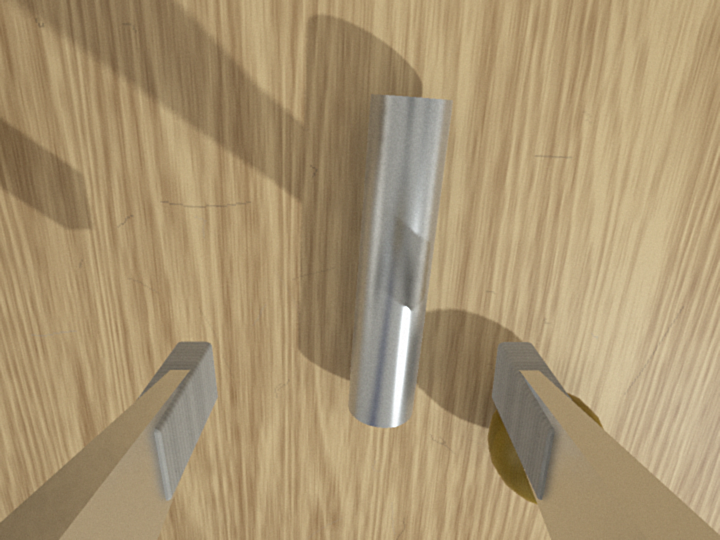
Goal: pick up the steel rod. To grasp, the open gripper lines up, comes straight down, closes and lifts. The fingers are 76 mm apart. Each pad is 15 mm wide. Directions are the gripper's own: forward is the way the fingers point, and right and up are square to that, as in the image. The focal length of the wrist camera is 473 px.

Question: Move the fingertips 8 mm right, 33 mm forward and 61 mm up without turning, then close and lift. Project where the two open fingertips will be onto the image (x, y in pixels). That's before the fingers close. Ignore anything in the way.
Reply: [253, 129] and [512, 130]

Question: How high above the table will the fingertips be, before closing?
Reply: 9 mm

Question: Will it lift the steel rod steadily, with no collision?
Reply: Yes

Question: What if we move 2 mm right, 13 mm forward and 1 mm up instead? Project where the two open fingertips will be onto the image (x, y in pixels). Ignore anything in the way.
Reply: [234, 344] and [489, 345]

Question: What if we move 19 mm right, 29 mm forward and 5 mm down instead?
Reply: [298, 336] and [525, 336]

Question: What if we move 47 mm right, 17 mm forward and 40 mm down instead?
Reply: [381, 446] and [606, 446]

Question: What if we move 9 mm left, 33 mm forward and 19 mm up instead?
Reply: [210, 263] and [445, 264]

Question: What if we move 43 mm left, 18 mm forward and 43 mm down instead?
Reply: [115, 452] and [340, 452]
